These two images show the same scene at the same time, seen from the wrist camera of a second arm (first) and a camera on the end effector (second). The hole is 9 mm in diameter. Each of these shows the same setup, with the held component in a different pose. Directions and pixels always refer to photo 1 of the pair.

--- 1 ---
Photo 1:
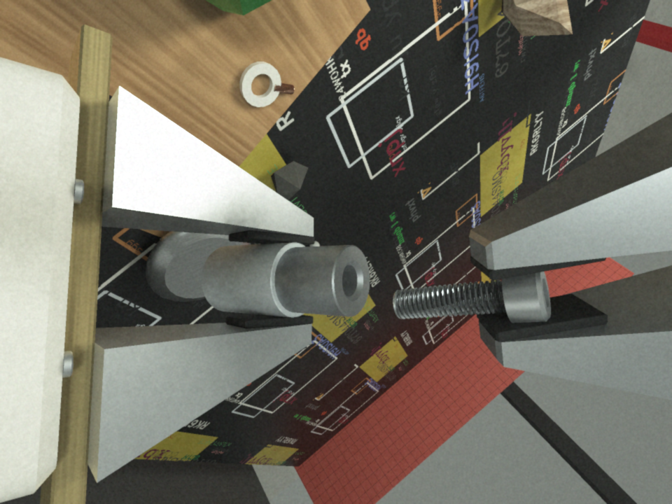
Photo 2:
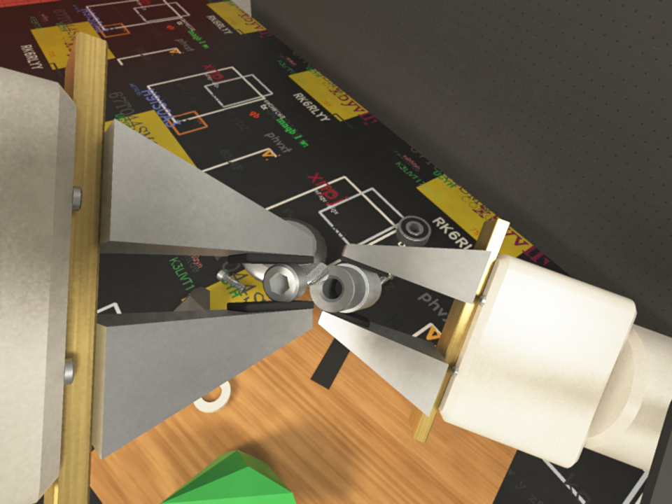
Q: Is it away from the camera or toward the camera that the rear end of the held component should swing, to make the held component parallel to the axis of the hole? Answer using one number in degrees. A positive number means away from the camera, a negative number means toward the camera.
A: 2
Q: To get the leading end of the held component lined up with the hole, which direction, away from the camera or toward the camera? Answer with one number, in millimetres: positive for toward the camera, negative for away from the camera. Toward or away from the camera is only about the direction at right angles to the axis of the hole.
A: 3
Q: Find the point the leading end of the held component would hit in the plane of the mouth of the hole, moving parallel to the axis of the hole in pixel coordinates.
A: (357, 302)

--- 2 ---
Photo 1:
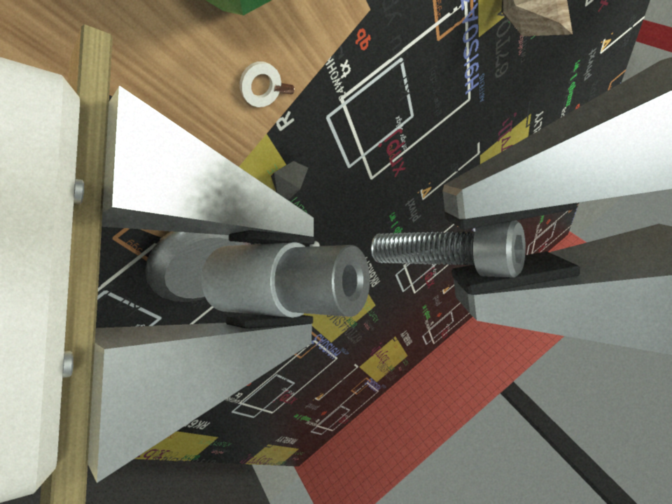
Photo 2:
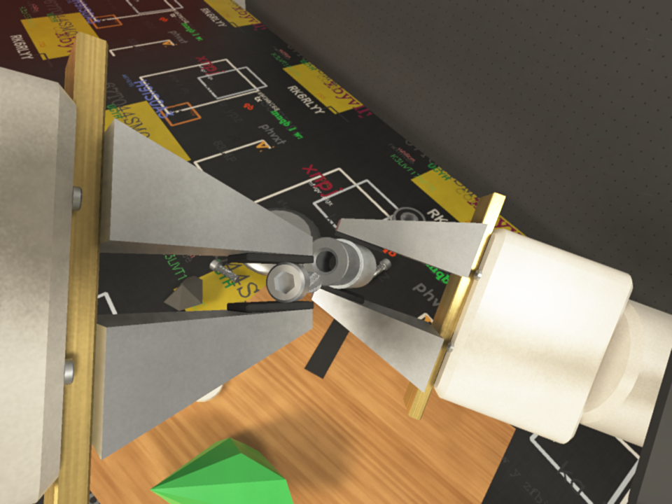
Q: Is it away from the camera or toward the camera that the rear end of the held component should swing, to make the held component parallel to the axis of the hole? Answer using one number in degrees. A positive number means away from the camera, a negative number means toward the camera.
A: 6
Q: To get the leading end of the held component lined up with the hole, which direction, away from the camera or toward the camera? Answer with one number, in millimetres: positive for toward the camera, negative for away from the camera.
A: -1
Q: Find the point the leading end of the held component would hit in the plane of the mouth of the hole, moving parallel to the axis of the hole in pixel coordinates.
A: (351, 249)

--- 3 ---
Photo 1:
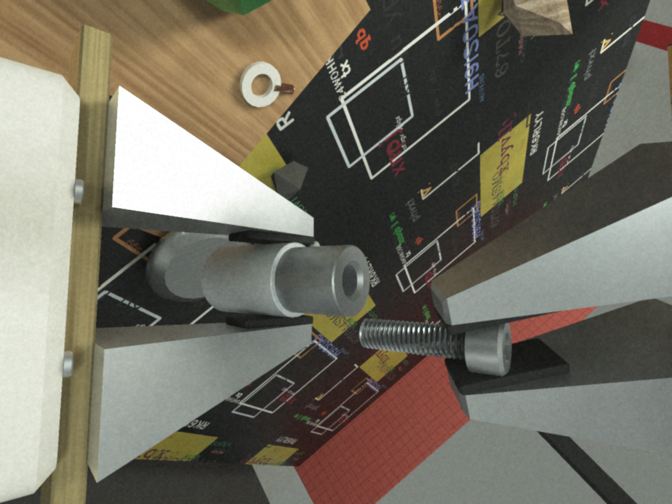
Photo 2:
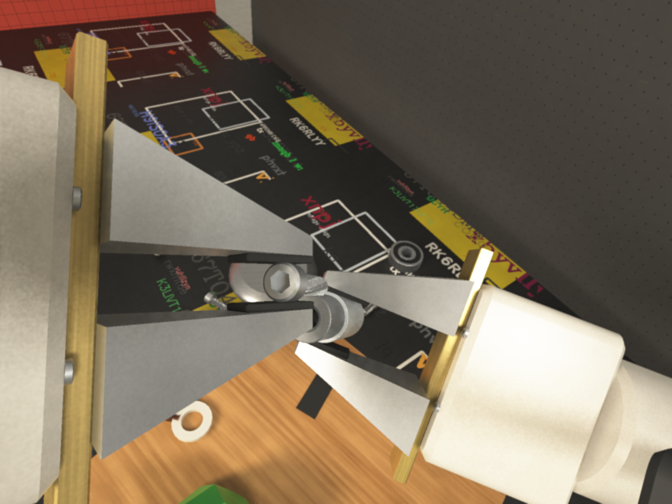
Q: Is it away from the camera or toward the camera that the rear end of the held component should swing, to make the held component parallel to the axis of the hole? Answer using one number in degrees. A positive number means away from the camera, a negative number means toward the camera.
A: 0
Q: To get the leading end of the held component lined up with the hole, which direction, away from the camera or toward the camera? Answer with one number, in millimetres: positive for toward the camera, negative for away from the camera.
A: -1
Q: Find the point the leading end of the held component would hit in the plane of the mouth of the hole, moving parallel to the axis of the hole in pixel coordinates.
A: (349, 331)
